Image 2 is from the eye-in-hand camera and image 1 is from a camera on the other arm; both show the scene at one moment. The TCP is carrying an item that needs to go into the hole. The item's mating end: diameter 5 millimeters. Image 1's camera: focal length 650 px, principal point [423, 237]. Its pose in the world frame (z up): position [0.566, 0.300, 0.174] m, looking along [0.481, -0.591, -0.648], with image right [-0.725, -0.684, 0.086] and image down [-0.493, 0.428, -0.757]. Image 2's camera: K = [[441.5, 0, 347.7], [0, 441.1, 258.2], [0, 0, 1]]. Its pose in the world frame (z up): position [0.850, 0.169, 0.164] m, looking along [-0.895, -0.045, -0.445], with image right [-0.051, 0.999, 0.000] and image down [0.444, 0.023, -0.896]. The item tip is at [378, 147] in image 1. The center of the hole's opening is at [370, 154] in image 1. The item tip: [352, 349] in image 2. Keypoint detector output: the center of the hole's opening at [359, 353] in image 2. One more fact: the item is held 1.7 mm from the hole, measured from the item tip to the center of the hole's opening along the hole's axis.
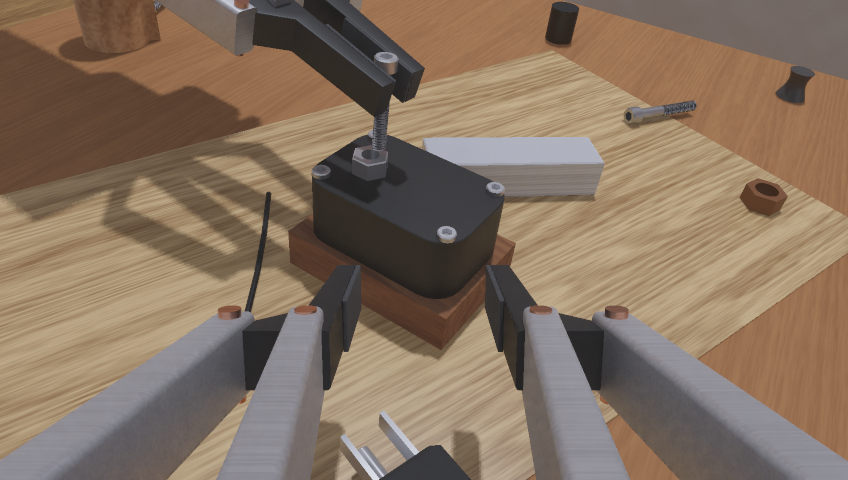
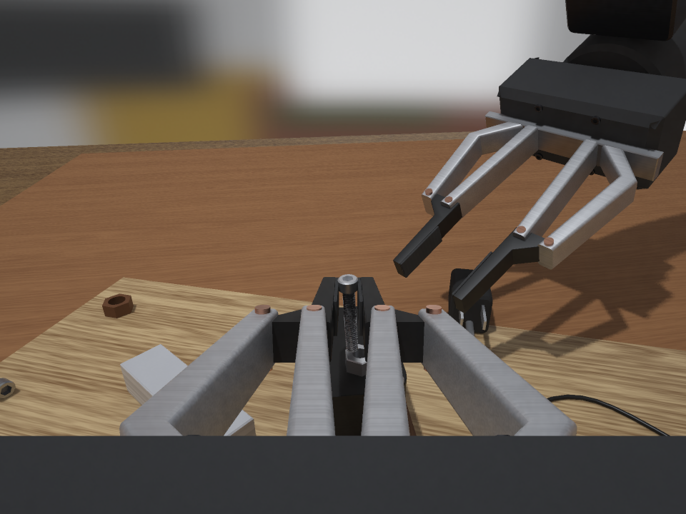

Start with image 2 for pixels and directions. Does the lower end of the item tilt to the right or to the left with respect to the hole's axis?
right

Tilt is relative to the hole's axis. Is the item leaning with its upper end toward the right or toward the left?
Its upper end is leaning toward the left.

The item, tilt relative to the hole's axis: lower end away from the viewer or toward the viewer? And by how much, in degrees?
0°

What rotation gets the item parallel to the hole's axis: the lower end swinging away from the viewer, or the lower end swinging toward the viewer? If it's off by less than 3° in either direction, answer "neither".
neither
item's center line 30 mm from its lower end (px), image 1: [385, 66]
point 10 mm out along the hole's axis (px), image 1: [371, 129]
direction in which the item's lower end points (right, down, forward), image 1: [-0.12, 0.78, 0.61]
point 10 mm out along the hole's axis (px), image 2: [360, 333]
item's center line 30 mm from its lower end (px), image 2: [348, 286]
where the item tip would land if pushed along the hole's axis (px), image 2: [352, 352]
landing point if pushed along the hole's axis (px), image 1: [378, 151]

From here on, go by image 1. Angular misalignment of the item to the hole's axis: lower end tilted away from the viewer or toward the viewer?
toward

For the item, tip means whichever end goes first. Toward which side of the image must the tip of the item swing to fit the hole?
Right

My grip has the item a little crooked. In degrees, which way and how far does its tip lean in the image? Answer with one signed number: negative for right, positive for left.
2°

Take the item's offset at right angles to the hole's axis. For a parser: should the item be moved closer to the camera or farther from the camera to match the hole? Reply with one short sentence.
It should be moved closer to the camera.

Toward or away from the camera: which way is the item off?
Away from the camera
